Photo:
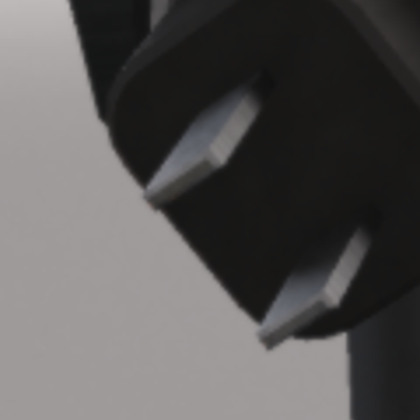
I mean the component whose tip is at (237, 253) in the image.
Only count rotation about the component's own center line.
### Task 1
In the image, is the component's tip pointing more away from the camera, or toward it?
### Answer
toward
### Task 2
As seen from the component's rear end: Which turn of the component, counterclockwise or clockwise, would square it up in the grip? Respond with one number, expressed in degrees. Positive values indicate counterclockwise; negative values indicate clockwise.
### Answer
30
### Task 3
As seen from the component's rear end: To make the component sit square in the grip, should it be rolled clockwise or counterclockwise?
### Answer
counterclockwise
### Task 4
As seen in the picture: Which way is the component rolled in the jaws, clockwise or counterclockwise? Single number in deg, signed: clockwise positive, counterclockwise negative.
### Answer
-30
